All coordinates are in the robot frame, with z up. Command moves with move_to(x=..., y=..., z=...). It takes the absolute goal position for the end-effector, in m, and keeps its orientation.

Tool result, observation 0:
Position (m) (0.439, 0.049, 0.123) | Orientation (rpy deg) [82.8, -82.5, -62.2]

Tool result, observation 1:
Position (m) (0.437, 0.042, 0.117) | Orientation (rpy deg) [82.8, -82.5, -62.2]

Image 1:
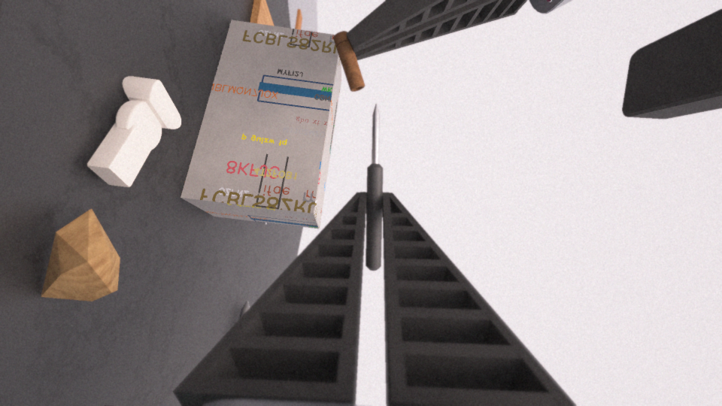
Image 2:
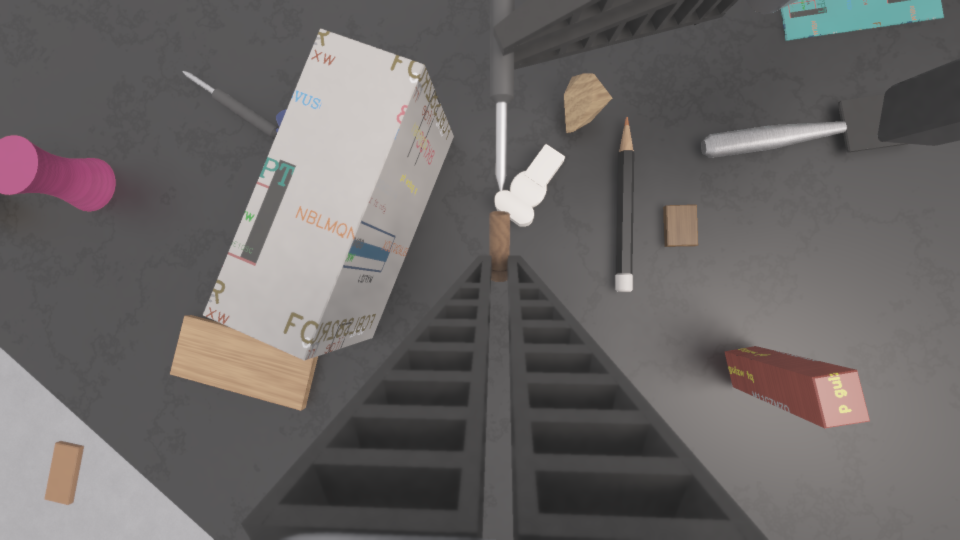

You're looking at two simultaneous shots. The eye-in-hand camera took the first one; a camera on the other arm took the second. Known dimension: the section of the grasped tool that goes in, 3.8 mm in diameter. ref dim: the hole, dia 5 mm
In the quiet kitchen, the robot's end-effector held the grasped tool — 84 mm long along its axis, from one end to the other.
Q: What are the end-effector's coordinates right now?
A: (0.437, 0.042, 0.117)

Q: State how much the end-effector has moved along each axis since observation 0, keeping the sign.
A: (-0.002, -0.007, -0.006)
